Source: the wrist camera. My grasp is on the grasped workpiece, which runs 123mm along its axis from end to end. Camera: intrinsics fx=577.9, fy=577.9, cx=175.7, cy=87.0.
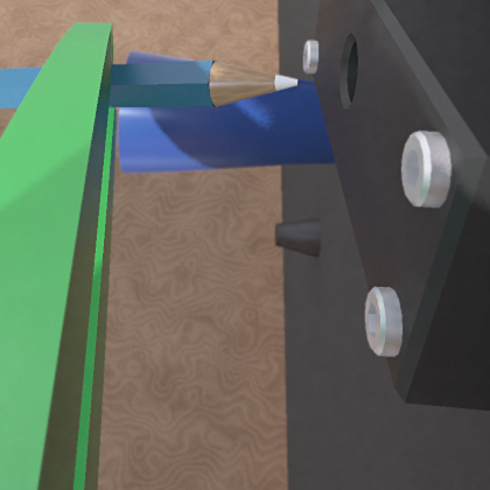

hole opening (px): [348, 71]
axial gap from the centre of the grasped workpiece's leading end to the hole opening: 7.2 mm
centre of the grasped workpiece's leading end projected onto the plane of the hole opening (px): [343, 84]
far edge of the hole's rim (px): [341, 71]
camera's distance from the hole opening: 9.3 cm

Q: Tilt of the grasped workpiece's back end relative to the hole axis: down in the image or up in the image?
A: down

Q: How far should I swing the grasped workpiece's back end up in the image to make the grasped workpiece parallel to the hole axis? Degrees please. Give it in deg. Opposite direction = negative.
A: 5

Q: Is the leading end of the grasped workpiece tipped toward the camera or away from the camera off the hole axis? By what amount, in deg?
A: toward, 19 deg

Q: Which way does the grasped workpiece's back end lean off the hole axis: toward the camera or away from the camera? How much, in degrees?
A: away, 19 deg
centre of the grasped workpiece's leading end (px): [297, 82]
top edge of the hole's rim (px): [350, 39]

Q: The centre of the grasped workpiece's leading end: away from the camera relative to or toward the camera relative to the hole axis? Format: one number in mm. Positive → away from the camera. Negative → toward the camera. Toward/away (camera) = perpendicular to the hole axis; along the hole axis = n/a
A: 2.6
